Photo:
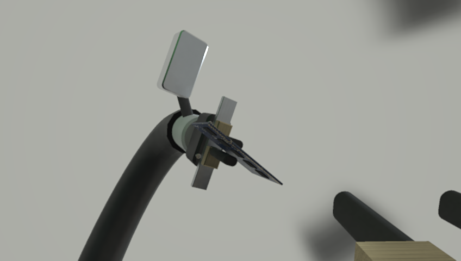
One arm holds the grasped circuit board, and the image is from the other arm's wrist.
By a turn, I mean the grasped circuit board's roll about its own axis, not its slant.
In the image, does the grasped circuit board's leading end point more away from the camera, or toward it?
Toward
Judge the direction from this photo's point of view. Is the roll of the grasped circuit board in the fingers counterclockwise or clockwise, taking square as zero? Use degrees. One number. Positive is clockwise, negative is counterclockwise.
20
